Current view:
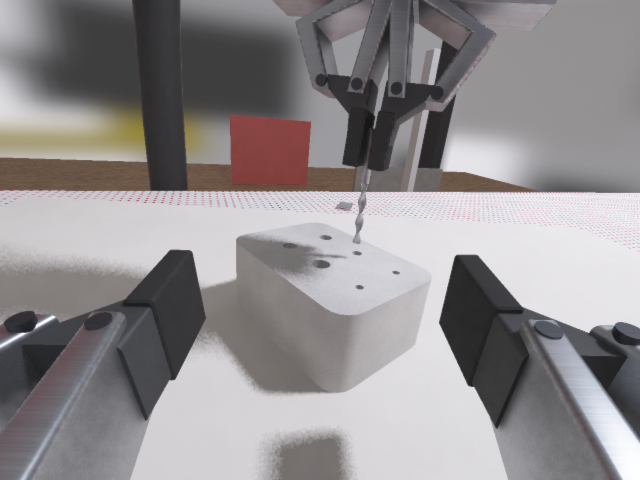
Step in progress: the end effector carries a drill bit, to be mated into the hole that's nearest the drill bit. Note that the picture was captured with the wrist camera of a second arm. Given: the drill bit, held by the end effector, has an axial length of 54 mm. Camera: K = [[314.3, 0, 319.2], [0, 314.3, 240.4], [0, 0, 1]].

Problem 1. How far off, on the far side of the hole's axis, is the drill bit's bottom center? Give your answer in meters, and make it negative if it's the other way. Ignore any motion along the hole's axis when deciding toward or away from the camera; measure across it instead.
-0.0063

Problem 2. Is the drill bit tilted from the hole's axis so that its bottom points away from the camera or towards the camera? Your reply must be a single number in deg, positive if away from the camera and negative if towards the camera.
0

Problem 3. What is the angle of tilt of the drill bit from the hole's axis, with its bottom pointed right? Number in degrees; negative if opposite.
0

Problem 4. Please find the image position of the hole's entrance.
(357, 253)

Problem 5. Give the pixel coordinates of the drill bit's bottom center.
(356, 243)

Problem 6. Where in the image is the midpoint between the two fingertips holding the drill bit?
(366, 167)

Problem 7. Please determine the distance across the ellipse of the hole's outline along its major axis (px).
10

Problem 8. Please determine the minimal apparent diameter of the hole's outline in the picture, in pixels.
4

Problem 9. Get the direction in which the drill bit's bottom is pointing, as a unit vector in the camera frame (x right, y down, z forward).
[-0.09, 0.92, 0.37]

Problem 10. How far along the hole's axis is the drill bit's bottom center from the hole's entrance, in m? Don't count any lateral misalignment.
0.0082 m

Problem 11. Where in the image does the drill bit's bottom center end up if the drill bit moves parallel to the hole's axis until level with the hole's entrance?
(354, 257)

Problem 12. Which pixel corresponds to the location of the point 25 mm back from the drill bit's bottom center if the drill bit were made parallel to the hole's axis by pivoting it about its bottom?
(363, 194)
